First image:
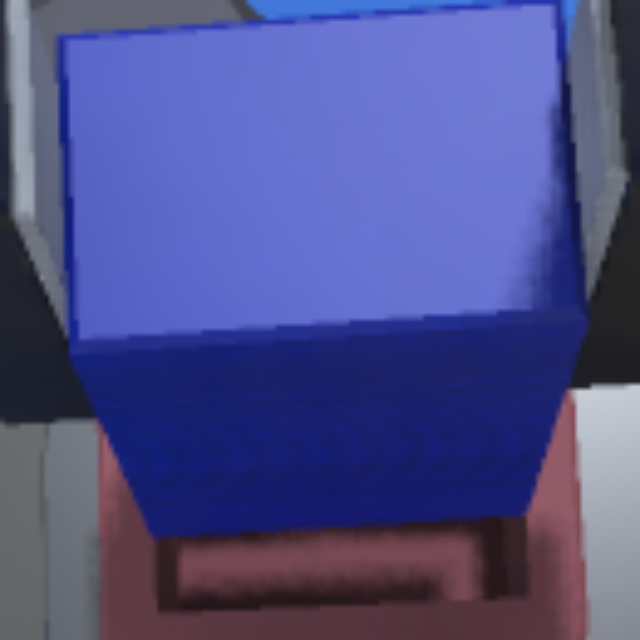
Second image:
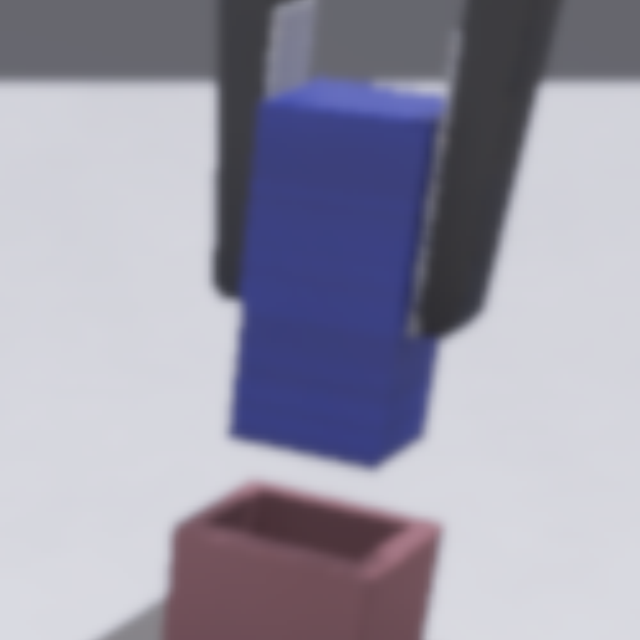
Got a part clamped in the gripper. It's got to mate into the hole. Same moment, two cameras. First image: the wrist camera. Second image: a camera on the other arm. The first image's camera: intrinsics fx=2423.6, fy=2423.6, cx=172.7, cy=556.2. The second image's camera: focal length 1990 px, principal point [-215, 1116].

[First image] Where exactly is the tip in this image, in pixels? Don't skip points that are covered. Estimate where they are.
[331, 409]
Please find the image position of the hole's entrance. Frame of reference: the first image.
[337, 482]
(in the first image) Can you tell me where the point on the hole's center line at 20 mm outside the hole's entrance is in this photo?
[332, 395]
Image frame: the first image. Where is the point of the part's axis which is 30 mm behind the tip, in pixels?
[320, 233]
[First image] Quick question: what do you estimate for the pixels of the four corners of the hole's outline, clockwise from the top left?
[149, 369], [516, 352], [530, 597], [156, 613]
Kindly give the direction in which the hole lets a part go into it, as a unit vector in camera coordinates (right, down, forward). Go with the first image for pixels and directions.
[0.08, 0.18, 0.98]
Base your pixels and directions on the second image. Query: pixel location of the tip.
[324, 441]
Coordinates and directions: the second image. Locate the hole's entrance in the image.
[307, 523]
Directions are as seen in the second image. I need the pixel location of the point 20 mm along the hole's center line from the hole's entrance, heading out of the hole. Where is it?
[329, 358]
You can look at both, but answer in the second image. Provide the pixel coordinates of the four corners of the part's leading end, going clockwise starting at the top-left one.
[230, 441], [278, 412], [420, 442], [374, 472]
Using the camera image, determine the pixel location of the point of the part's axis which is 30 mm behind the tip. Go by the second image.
[360, 173]
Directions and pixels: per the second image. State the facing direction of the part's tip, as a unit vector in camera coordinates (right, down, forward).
[0.03, 0.79, 0.62]
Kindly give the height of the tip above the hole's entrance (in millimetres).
9.6 mm
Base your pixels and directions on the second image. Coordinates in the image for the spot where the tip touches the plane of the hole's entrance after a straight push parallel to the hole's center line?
[314, 518]
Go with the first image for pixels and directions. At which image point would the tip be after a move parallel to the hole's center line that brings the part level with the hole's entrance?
[333, 450]
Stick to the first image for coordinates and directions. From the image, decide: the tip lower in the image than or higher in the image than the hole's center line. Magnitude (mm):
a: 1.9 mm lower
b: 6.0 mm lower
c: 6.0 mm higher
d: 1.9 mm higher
d
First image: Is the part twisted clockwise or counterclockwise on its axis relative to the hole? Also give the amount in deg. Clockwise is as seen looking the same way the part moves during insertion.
Counterclockwise, 1°
